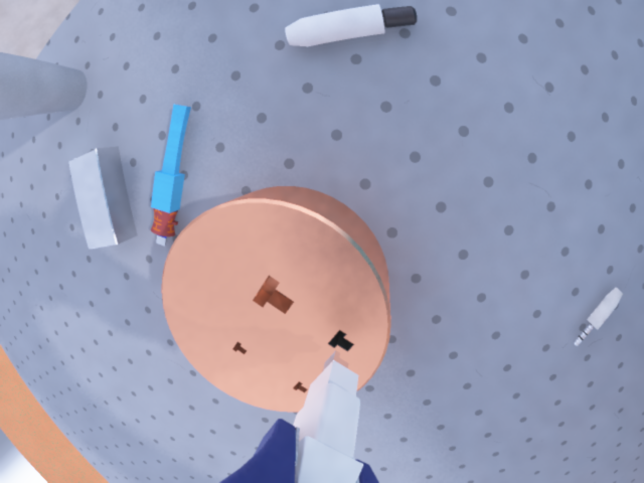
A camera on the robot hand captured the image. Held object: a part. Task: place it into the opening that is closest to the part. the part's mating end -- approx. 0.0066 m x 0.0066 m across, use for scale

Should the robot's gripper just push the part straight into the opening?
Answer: Yes. It's lined up and straight, so slide it straight in.
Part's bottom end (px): (338,360)
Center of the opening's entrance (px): (342,342)
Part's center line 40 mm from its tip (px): (317,452)
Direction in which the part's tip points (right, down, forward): [0.18, -0.28, 0.94]
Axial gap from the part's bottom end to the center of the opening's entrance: 11.7 mm
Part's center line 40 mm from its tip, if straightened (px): (317,452)
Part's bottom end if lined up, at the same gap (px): (338,360)
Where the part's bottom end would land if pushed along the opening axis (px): (342,342)
